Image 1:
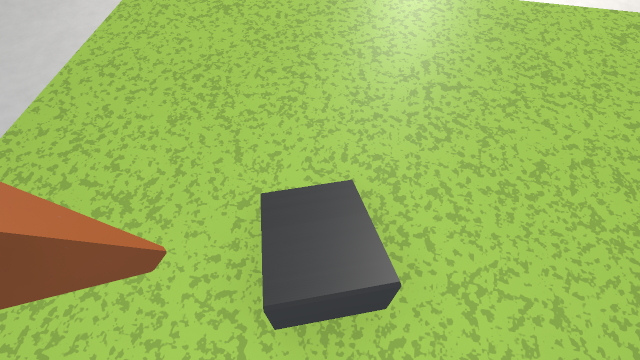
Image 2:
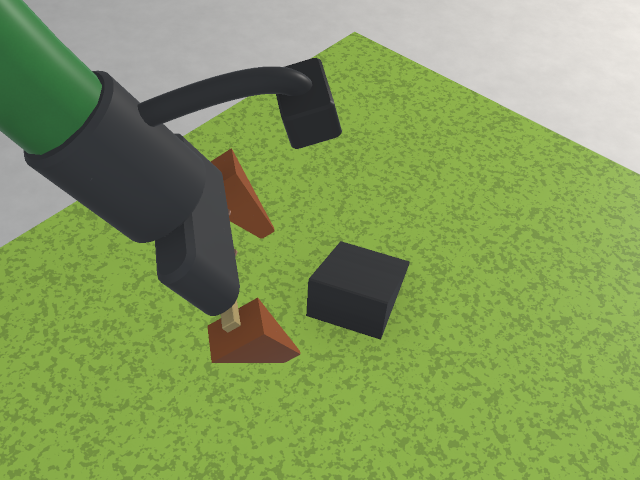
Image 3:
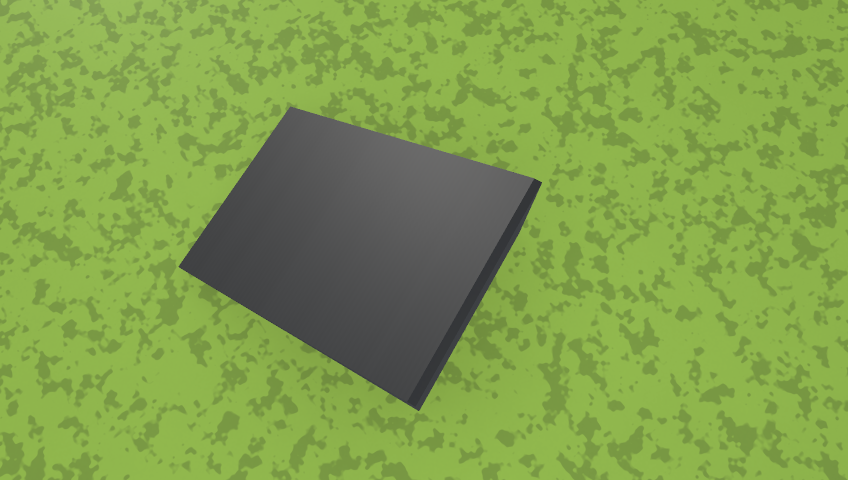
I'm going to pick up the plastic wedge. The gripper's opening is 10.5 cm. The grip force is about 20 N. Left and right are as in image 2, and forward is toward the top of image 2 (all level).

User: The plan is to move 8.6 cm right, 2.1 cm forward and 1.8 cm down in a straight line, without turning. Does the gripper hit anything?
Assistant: No
